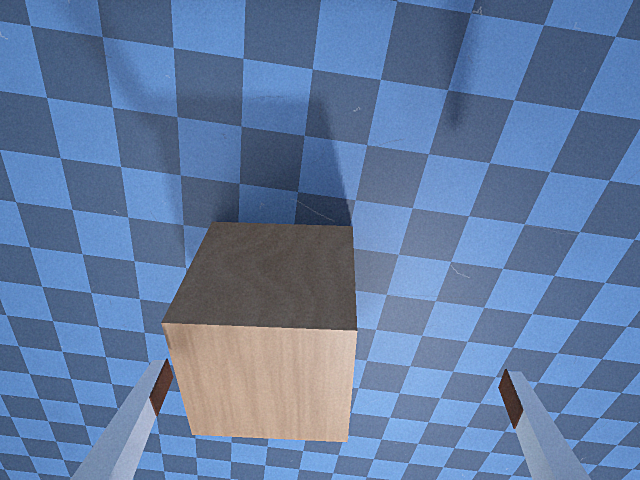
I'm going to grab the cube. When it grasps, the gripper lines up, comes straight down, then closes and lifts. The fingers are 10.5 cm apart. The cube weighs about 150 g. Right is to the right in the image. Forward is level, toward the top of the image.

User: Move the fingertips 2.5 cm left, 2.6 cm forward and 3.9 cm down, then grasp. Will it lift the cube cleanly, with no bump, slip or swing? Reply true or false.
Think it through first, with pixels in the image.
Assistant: Open fingertips: (125, 231) and (412, 236)
Their height above the table: 2.9 cm
Way in: clear.
Between the pads: nothing. They close 0.9 cm to the side of it.
Answer: false
